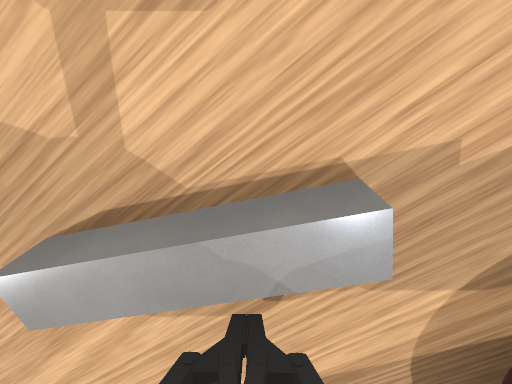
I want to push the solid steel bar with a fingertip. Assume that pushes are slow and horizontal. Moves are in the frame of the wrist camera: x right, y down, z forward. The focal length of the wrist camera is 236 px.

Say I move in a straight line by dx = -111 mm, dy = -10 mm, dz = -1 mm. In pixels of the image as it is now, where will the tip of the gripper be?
(18, 301)

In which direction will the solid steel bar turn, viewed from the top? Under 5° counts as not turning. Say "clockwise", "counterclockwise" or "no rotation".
no rotation
